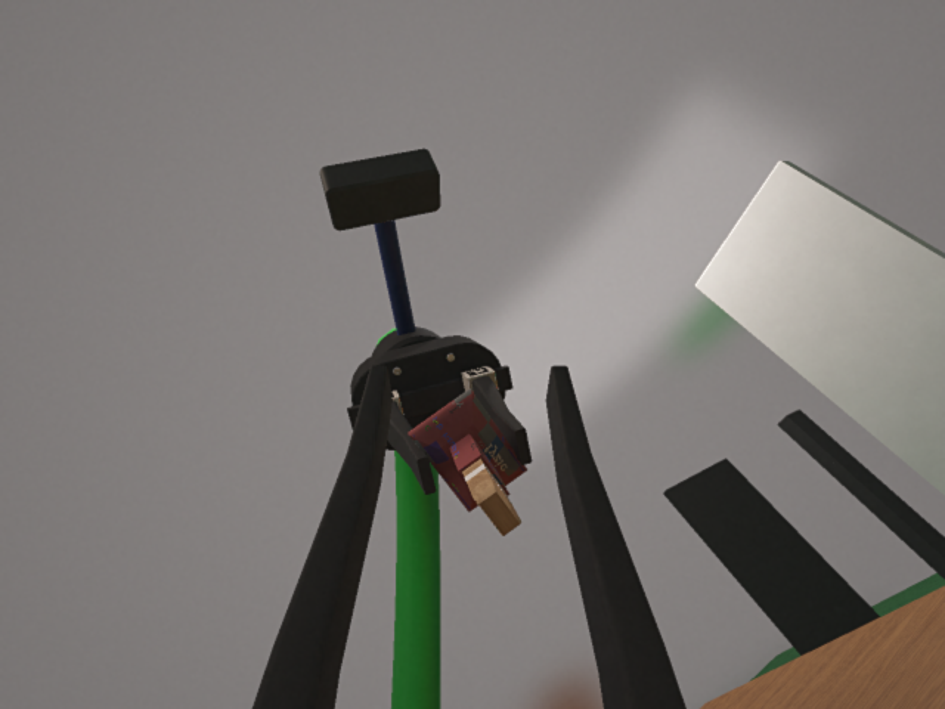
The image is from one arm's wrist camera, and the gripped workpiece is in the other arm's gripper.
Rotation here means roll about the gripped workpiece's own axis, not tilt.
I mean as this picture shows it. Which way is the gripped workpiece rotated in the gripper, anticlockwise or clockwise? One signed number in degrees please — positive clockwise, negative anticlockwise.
-22
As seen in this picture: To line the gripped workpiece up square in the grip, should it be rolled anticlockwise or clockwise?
clockwise
